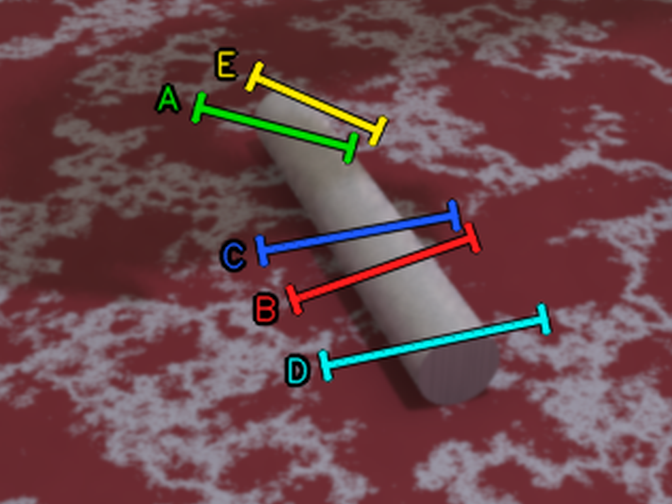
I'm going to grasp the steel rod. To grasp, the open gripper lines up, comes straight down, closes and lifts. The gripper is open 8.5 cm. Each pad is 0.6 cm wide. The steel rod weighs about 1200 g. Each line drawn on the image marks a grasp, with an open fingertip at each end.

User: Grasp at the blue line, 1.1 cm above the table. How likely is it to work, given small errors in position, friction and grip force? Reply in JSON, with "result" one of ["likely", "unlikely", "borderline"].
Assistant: {"result": "likely"}
